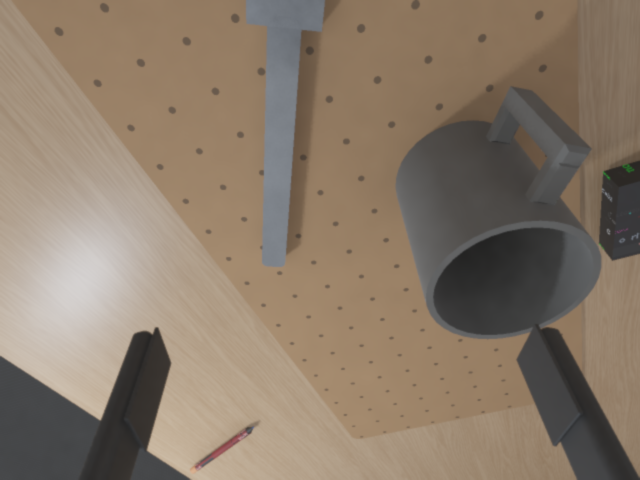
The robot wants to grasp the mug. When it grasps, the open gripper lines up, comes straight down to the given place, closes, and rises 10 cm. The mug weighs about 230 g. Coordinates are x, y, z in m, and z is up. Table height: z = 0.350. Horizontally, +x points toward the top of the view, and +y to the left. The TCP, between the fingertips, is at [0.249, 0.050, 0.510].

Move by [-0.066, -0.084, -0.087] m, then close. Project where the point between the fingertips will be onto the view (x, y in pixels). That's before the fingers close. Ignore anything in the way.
[488, 280]

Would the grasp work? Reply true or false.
true
